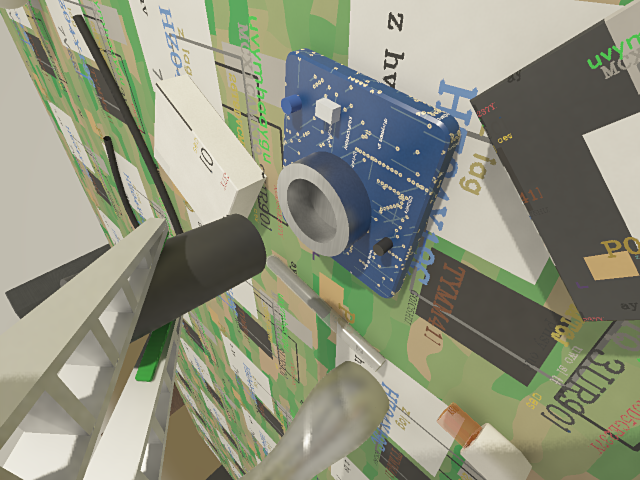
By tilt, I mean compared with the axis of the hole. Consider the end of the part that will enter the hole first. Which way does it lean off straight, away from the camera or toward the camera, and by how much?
Away from the camera, 9°
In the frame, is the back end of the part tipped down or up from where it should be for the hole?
up
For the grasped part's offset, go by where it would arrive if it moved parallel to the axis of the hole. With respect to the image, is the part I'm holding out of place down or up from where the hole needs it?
up
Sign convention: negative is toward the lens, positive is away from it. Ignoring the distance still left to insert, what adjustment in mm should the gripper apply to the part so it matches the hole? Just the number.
-3.5
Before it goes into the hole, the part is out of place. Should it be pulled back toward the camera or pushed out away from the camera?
Pulled back
